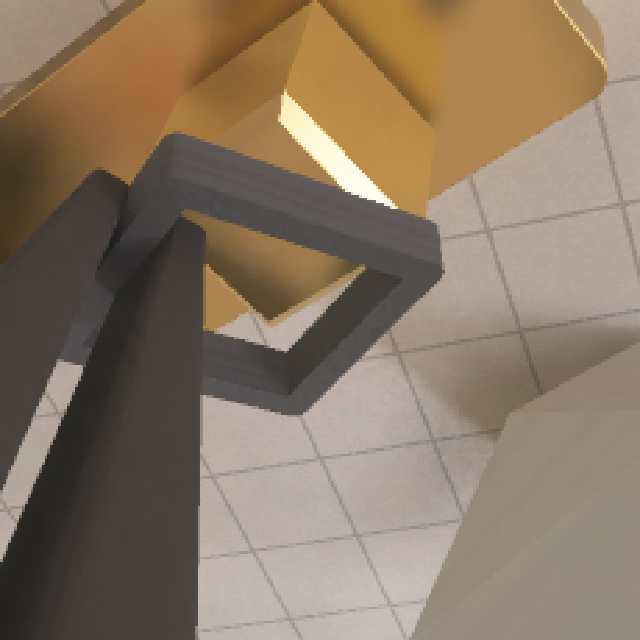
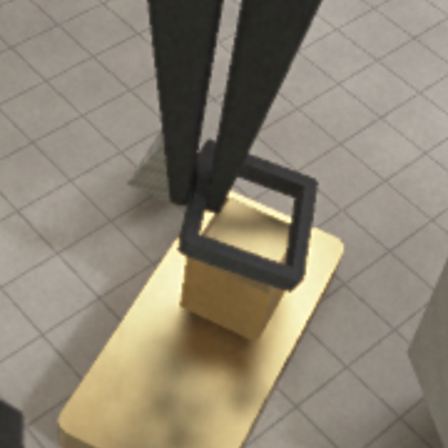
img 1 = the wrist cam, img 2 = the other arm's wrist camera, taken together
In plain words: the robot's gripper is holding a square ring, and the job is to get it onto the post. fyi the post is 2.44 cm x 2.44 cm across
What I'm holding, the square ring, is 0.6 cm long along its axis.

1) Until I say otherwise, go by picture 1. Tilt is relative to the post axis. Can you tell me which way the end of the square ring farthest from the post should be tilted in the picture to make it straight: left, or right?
Left
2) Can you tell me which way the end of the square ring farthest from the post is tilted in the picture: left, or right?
Right
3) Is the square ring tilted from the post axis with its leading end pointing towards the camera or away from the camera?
towards
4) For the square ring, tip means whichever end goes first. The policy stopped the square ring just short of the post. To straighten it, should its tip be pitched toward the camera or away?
Its tip should be pitched away from the camera.
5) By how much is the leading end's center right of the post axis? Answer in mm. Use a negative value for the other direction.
-2.1
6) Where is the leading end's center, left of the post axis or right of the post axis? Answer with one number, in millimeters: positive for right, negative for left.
-2.1
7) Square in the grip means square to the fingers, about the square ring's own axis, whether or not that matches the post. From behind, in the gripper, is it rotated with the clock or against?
against
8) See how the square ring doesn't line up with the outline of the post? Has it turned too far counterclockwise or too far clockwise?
counterclockwise
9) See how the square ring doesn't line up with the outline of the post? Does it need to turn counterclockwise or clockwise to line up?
clockwise
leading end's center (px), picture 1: [241, 265]
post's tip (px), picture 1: [273, 227]
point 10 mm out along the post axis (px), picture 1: [257, 282]
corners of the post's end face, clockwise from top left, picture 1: [148, 211], [279, 121], [397, 243], [268, 322]
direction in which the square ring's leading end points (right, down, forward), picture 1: [-0.11, -0.72, 0.69]
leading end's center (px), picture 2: [244, 221]
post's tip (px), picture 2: [248, 238]
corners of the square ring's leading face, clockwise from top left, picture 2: [197, 150], [308, 191], [293, 294], [175, 253]
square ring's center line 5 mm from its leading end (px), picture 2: [252, 211]
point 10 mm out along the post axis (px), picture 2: [254, 214]
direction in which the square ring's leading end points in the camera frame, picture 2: [-0.32, 0.40, 0.86]
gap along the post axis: 7.6 mm
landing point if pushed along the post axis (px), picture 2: [240, 239]
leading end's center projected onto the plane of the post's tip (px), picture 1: [255, 224]
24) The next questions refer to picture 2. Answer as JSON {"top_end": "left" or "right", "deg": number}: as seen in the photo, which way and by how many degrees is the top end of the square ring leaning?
{"top_end": "right", "deg": 16}
